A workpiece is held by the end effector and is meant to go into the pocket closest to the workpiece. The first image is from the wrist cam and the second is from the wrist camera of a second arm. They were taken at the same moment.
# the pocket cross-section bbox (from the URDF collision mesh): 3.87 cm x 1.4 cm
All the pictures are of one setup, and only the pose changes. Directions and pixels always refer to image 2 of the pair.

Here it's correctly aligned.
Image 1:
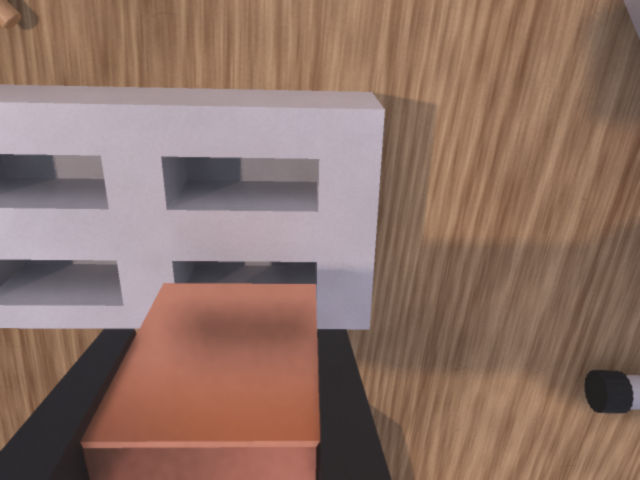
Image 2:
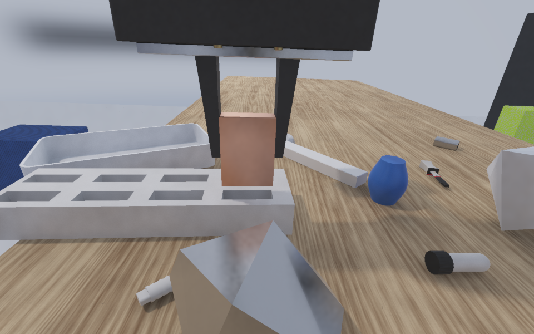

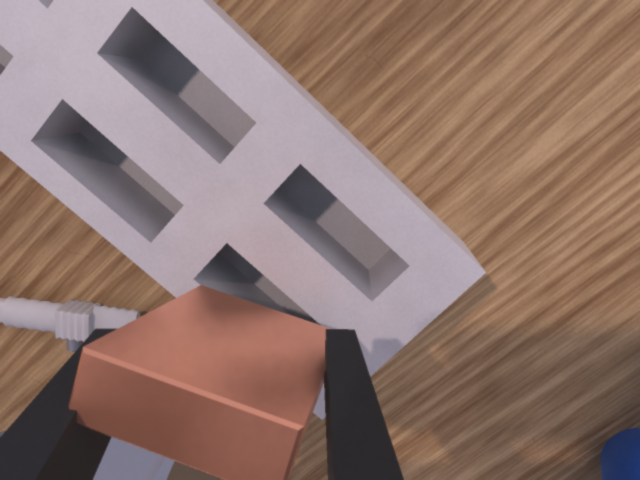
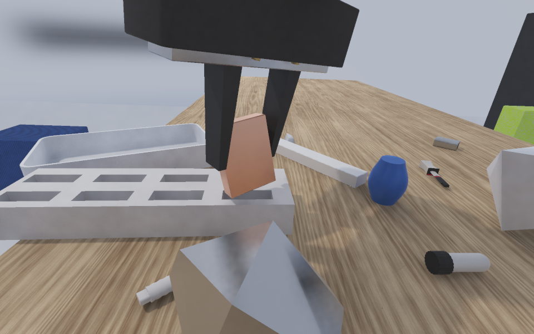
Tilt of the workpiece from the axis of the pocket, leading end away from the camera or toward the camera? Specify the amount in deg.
toward, 4°
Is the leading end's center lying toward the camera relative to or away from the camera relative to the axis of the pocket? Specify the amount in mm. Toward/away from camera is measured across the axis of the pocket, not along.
toward, 2 mm
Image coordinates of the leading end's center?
(250, 186)
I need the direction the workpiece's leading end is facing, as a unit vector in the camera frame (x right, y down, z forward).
[0.16, 0.92, 0.37]

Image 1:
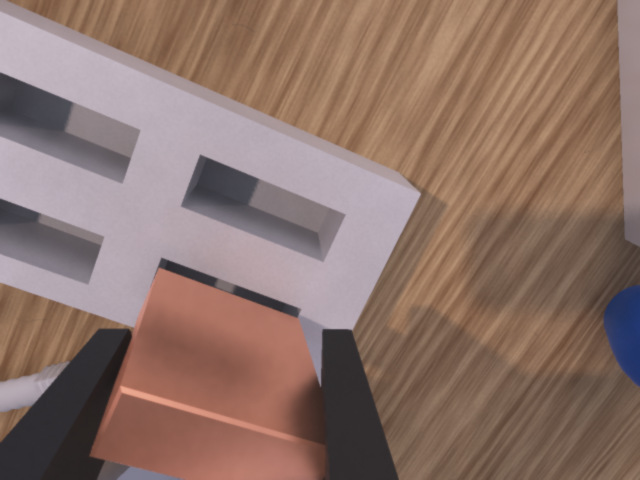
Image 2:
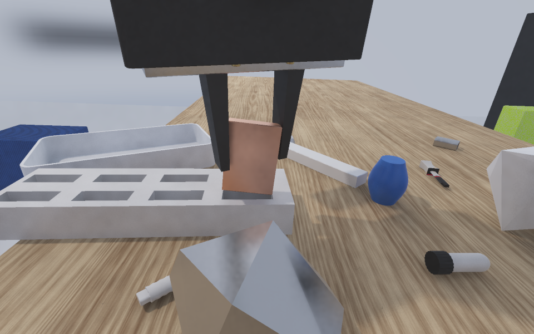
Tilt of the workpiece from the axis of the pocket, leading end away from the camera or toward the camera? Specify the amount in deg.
toward, 4°
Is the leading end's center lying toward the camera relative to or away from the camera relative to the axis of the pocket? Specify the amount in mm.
0 mm
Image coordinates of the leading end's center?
(247, 189)
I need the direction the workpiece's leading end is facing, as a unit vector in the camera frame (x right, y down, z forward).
[-0.13, 0.93, 0.34]
